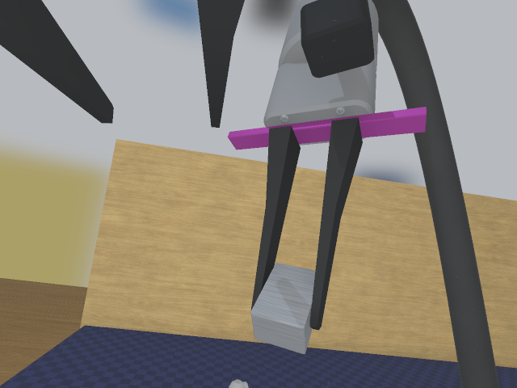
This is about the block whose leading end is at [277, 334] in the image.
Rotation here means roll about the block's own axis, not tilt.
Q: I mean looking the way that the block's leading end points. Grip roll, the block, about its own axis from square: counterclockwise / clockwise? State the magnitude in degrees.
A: Counterclockwise, 8°

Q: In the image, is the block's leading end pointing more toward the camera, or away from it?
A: Toward

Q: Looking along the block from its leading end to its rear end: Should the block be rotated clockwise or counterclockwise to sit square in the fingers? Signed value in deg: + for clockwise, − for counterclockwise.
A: -8

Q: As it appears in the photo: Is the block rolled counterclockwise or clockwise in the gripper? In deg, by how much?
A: Clockwise, 8°

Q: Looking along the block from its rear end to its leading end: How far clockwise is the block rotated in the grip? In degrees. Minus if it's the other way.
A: -8
